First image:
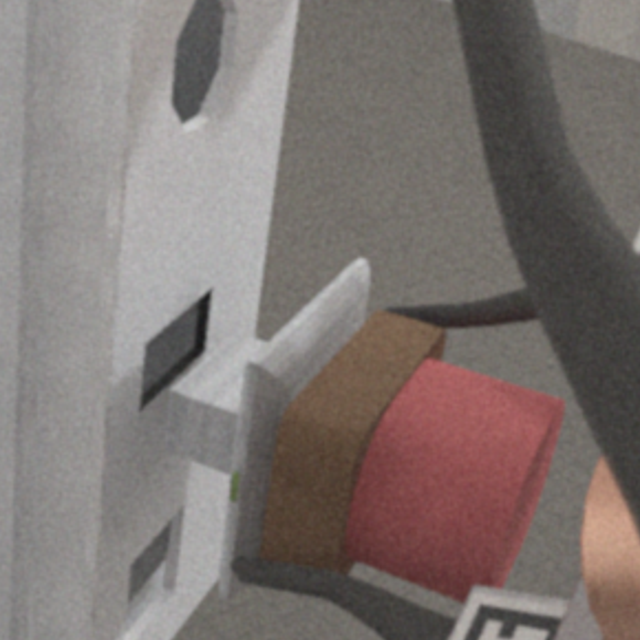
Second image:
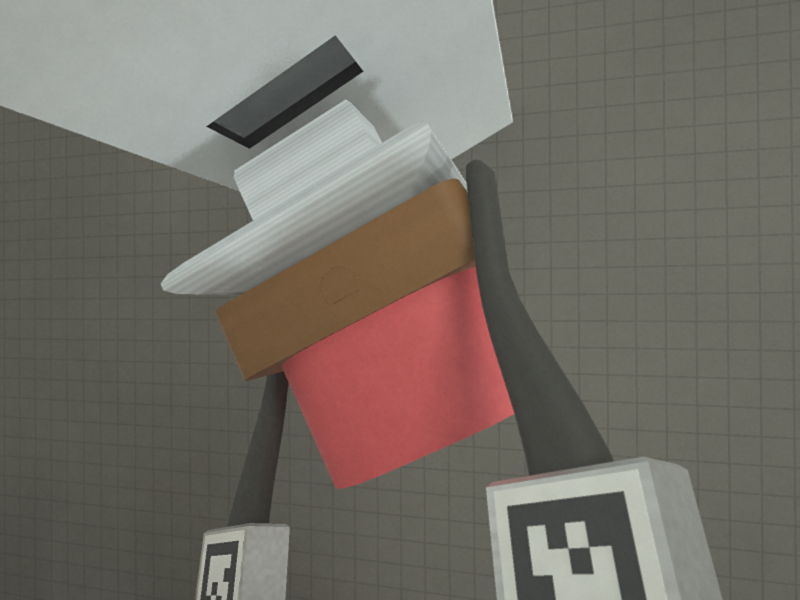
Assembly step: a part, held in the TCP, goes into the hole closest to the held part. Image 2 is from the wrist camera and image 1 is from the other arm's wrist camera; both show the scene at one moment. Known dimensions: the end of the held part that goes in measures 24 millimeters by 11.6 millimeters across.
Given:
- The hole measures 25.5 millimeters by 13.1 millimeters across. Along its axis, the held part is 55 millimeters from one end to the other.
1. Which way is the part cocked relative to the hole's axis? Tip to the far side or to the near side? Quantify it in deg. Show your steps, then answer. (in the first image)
If it were straight, the part would be seen about 71° from end-on
It's seen about 69° from end-on
Its back end leans 71 - 69 = 2° to the near side, so its tip points to the far side
=> 2° to the far side

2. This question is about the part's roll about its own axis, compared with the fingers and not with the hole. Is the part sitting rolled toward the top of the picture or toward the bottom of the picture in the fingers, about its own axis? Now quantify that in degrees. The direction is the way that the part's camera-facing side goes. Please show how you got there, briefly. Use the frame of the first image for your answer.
Across its tip, its midline runs from (196, 416) to (202, 360)
Square in the fingers, that would run from (203, 407) to (195, 370)
So it's rolled about 27° toward the top of the picture
=> 27° up

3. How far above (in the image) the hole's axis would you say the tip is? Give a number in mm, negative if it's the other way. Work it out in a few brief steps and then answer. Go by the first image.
Tip at (199, 389), hole at (177, 347)
Gap along the axis ≈ 6.1 mm
Pushed straight in, it lands at (167, 378)
Its miss has a component of 32.2 px toward the bottom of the picture
Scale that way ≈ 5.85 px/mm
Offset = 32.2 / 5.85 = 5.5 mm
=> -5.5

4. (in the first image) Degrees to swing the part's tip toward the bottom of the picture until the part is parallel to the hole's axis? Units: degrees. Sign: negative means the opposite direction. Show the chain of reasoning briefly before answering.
Tip at (199, 389)
50 mm back along its center line: (493, 491)
If it were straight, that would be at (494, 488)
The difference has a component of 3.2 px toward the bottom of the picture
At about 6.6 px/mm, that's 3.2 / 6.6 = 0.5 mm
Its back end leans asin(0.5 / 50) = 1° that way, so its tip points toward the top of the picture
=> 1
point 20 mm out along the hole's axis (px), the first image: (285, 382)
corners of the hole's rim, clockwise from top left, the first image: (145, 343), (212, 286), (205, 350), (139, 412)
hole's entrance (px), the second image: (287, 97)
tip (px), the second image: (303, 145)
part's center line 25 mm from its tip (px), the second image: (362, 270)
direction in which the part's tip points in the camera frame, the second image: [-0.43, -0.89, 0.12]
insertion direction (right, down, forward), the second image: [-0.45, -0.88, 0.12]
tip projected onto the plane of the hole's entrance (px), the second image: (288, 116)

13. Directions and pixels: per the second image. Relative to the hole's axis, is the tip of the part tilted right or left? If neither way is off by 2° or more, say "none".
none
